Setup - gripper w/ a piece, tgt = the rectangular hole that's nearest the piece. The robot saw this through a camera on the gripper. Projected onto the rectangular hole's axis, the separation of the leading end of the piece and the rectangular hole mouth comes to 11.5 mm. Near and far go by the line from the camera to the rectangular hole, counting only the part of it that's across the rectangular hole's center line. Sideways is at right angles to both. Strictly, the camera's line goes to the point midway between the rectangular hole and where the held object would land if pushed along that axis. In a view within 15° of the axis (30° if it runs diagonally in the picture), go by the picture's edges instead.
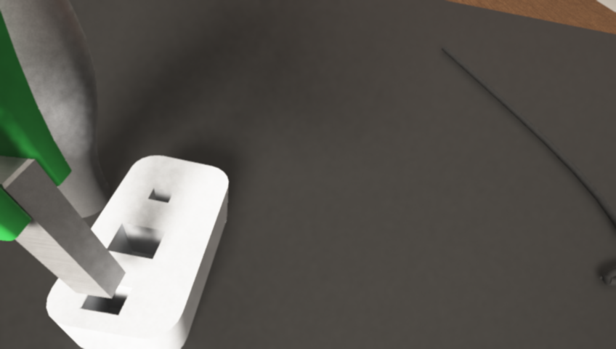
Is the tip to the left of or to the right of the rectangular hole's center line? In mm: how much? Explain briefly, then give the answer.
Tip at [102, 283], rectangular hole at [106, 298]
Gap along the axis ≈ 11.5 mm
Pushed straight in, it lands at [111, 298]
Its miss has a component of 3.7 px to the right
Scale that way ≈ 3.71 px/mm
Offset = 3.7 / 3.71 = 1.0 mm
=> Right, 1.0 mm
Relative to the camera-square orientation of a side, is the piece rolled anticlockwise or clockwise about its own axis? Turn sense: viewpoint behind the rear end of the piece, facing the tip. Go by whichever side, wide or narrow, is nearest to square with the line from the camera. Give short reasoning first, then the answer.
Across its tip, its midline runs from [95, 294] to [108, 273]
Square to the camera, that would run from [91, 292] to [112, 275]
So it's rolled about 29° anticlockwise
=> Anticlockwise
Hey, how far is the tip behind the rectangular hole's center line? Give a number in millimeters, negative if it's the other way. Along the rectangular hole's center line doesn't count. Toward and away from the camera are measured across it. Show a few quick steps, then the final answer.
Tip at [102, 283], rectangular hole at [106, 298]
Gap along the axis ≈ 11.5 mm
Pushed straight in, it lands at [111, 298]
Its miss has a component of 2.9 px toward the viewer
Scale that way ≈ 2.72 px/mm
Offset = 2.9 / 2.72 = 1.1 mm
=> -1.1
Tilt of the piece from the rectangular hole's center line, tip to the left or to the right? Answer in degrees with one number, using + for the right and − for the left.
7
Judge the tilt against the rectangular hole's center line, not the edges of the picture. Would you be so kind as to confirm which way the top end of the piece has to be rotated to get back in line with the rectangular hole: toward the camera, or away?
Toward
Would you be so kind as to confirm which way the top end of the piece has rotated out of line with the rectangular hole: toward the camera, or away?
Away
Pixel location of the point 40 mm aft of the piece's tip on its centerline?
[20, 198]
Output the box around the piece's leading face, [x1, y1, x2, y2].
[79, 270, 124, 296]
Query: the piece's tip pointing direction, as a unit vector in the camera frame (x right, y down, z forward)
[0.00, 0.69, 0.72]
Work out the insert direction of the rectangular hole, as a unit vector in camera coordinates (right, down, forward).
[-0.19, 0.66, 0.73]
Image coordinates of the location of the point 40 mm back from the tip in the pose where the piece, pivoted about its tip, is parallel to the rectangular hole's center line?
[56, 203]
